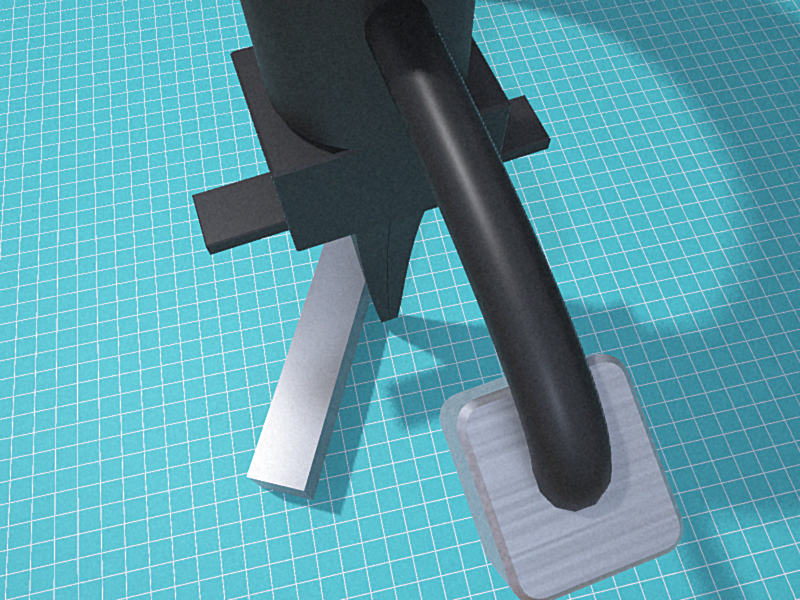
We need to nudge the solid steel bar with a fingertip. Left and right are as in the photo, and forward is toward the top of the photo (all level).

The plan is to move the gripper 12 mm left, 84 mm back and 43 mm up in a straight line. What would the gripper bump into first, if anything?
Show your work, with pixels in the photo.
Path of the gripper's tip: (387, 314) to (352, 463)
Height above the table: 8 mm to 50 mm
Nothing is in the way.
Answer: Nothing
